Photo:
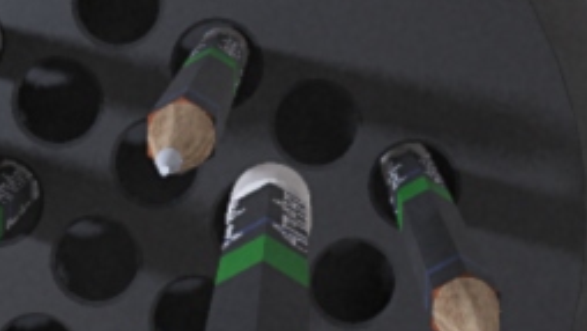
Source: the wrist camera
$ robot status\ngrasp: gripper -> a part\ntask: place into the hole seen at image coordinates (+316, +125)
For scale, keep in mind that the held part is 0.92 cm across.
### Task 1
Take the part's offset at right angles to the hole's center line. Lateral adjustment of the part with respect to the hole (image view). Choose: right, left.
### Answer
Right
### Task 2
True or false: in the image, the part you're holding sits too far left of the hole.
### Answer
True
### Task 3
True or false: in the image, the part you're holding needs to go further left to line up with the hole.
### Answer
False
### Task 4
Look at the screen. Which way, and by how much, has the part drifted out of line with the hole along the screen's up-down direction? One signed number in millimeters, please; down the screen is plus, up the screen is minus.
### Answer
-3.0 mm
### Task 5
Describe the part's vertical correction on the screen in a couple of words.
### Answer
Move it down
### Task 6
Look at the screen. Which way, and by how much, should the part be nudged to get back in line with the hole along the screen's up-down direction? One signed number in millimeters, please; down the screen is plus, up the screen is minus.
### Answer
+3.0 mm
